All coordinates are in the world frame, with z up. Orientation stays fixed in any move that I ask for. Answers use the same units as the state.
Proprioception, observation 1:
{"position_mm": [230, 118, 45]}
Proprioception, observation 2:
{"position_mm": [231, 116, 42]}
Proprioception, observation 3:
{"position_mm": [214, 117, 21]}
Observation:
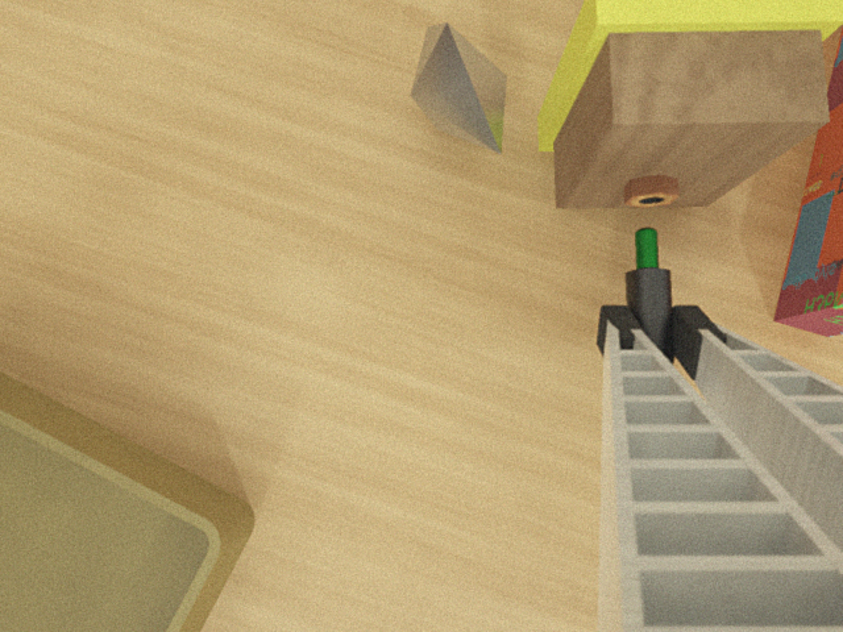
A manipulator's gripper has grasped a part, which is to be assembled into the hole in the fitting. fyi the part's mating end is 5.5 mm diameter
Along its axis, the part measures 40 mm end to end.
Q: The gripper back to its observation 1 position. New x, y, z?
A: [230, 118, 45]
